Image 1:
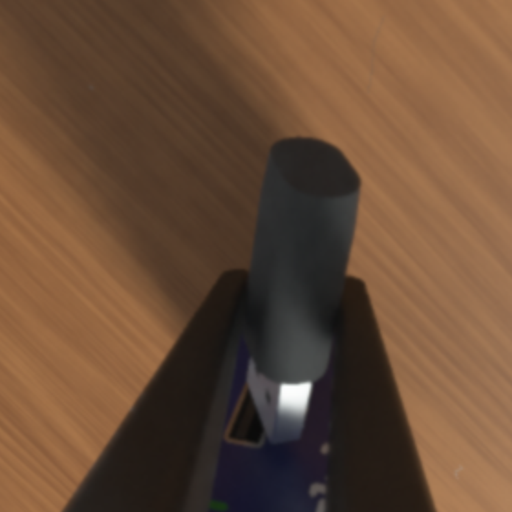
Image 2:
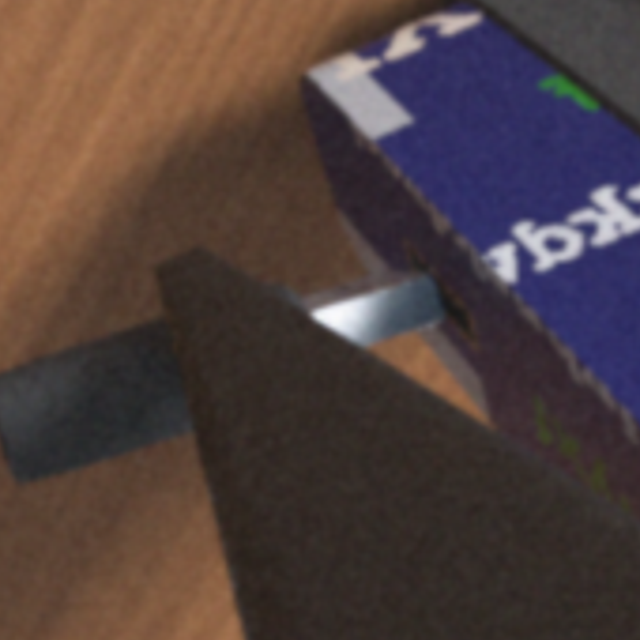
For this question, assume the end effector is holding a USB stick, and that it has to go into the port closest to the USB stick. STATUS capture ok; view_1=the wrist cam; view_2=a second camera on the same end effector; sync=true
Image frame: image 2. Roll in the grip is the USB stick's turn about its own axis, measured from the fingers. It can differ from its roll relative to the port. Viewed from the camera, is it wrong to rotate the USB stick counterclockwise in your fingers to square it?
Yes
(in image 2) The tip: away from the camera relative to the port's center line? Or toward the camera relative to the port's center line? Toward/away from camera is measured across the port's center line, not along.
Toward
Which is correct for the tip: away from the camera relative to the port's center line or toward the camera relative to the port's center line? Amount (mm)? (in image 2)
Toward, 3.7 mm
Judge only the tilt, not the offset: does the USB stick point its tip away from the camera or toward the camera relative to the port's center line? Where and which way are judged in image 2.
Away
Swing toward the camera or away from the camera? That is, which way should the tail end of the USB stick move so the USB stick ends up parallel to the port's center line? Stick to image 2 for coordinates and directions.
Away
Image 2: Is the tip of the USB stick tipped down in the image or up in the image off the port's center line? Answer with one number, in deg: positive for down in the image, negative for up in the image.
5
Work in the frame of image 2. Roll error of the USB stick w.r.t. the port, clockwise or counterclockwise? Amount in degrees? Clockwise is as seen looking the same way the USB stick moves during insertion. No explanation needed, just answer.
Counterclockwise, 34°
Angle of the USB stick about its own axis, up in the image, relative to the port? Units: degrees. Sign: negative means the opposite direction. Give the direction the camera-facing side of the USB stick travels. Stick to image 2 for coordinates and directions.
34
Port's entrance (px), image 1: [254, 410]
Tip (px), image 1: [272, 409]
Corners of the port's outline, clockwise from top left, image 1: [251, 379], [280, 385], [258, 444], [227, 438]
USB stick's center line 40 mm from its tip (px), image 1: [312, 178]
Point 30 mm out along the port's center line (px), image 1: [251, 240]
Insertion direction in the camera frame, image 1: [0.00, 0.92, 0.39]
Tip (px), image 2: [415, 293]
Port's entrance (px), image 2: [441, 294]
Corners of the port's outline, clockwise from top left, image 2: [406, 242], [468, 313], [478, 349], [416, 276]
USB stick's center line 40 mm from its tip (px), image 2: [16, 425]
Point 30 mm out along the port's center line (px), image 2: [156, 416]
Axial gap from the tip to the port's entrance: 3.0 mm
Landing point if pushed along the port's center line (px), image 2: [444, 281]
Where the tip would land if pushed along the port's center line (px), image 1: [272, 424]
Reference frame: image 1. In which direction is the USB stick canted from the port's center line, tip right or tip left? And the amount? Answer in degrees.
Left, 7°
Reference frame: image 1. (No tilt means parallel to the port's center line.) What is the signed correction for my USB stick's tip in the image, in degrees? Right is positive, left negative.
7°
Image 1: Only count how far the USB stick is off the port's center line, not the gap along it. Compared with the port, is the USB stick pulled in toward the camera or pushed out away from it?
Pulled in
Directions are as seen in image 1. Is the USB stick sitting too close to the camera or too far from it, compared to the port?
Too close
